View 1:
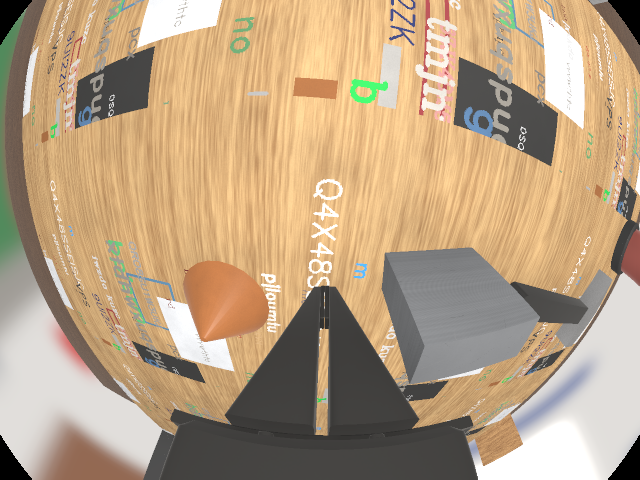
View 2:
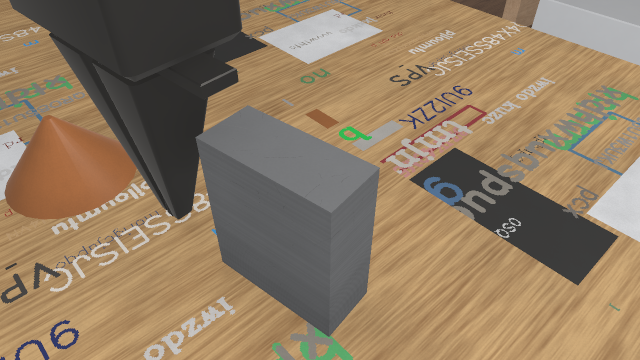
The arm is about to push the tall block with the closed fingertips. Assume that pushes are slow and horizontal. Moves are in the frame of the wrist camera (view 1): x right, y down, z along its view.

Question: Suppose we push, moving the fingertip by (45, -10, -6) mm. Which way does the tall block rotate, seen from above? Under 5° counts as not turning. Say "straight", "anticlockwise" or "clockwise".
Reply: straight

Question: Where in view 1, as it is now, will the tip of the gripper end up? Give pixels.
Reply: (392, 276)
